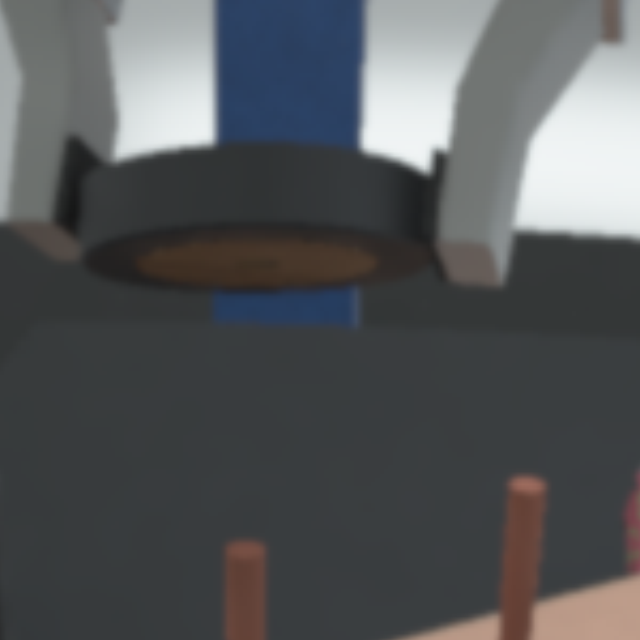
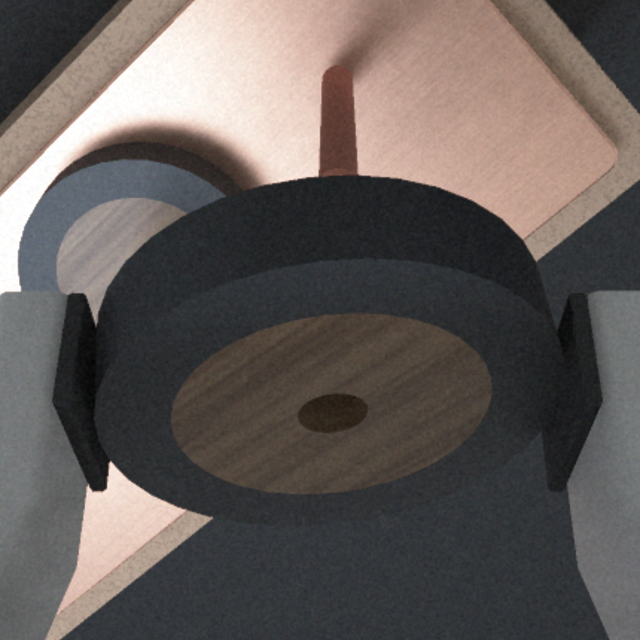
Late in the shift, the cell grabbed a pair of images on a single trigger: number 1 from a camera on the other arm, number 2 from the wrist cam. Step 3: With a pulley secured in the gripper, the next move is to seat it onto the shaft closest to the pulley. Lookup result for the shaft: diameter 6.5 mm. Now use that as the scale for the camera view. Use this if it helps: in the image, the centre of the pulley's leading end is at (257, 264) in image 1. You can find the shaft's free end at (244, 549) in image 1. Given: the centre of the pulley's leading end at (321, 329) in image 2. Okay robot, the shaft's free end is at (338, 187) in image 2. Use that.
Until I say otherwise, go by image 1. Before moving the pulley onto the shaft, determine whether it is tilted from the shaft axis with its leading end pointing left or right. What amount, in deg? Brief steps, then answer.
Leading end at (257, 264)
10 mm back along its center line: (257, 201)
If it were straight, that would be at (257, 201)
The difference has a component of 0.3 px right
At about 6.67 px/mm, that's 0.3 / 6.67 = 0.0 mm
Its rear end leans asin(0.0 / 10) = 0° that way
=> 0 degrees
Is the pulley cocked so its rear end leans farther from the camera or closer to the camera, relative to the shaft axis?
Farther
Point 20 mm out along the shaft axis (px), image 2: (339, 236)
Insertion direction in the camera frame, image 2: [0.00, -0.46, 0.89]
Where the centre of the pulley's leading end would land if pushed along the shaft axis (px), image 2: (324, 187)
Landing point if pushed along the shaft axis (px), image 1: (258, 550)
